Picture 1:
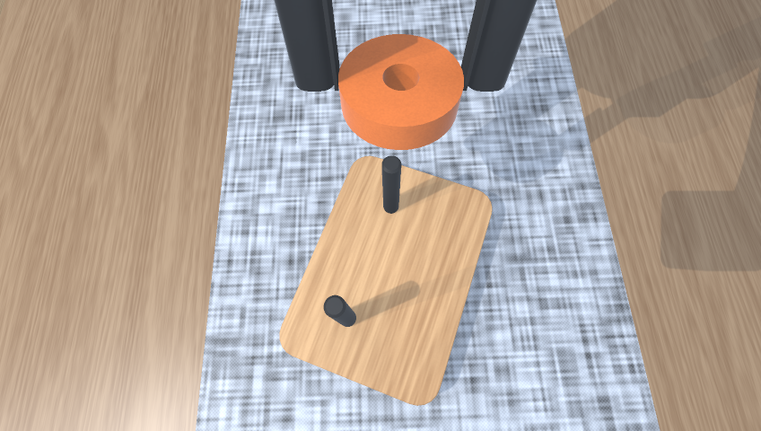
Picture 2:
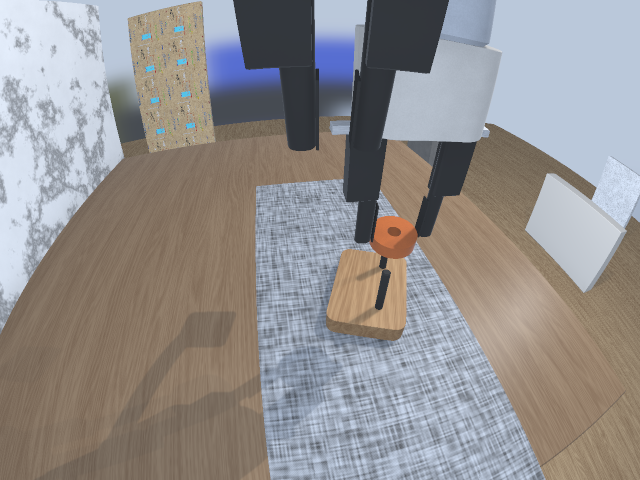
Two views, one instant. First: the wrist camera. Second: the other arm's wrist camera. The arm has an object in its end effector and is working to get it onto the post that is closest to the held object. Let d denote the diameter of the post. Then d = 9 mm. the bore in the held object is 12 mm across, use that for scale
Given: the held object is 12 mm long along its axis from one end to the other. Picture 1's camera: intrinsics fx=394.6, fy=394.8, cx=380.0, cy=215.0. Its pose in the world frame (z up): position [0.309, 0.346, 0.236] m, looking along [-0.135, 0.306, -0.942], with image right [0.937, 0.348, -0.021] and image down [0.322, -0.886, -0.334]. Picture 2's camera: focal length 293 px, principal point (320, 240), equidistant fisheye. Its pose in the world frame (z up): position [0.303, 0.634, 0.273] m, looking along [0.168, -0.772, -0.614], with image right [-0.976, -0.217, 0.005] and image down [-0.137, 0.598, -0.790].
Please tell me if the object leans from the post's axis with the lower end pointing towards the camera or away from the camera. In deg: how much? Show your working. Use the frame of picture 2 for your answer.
If it were straight, the object would be seen about 53° from end-on
It's seen about 46° from end-on
Its rear end leans 53 - 46 = 7° towards the camera, so its lower end points away from the camera
So: 7 degrees away

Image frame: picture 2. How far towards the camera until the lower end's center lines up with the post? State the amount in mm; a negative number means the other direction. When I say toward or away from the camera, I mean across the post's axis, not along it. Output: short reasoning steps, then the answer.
Picture 2: lower end at (391, 241), post at (386, 271)
Picture 1: lower end at (399, 103), post at (391, 163)
Let g be the gap along the axis, d the offset away from picture 2's camera, and s the offset to the right in picture 2
s ≈ -0.9 mm
In picture 2 it looks 27.0 mm out along the axis: 0.74 g + 0.68 d = 27.0
In picture 1 it looks 21.1 mm out along the axis: 0.45 g - 0.81 d + 0.37 s = 21.1
Solving: g = 40.3 mm, d = -4.1 mm
So: -4.1
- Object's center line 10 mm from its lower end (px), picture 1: (400, 81)
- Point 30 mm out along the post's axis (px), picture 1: (392, 126)
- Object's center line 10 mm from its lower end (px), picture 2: (393, 233)
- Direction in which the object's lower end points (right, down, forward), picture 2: [0.00, 0.70, 0.71]
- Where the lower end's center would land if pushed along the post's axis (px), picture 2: (385, 274)
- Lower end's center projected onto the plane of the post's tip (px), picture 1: (397, 157)
